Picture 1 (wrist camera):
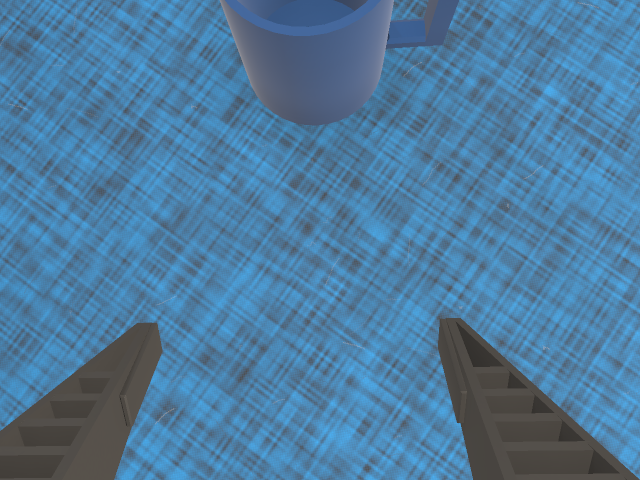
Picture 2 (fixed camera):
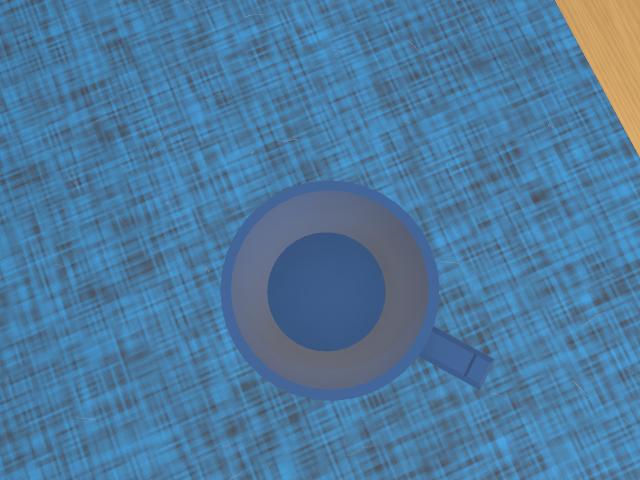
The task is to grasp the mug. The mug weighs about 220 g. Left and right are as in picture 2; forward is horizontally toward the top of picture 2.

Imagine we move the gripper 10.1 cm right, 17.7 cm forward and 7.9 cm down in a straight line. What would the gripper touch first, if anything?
The mug
